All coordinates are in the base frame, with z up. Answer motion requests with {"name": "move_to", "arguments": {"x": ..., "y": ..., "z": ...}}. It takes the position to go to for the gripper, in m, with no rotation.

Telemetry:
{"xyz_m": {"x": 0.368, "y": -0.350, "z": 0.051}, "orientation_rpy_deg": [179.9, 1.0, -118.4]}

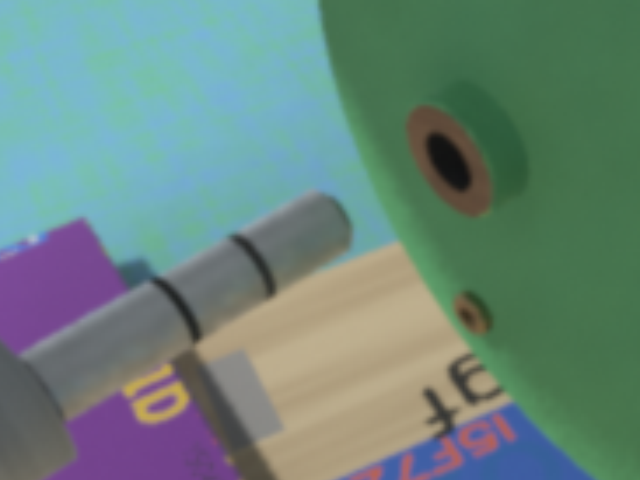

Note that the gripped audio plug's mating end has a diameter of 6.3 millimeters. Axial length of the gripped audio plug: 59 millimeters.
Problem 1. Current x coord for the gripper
0.368

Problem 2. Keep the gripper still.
{"name": "move_to", "arguments": {"x": 0.368, "y": -0.350, "z": 0.051}}

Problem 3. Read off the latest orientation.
[179.9, 1.0, -118.4]
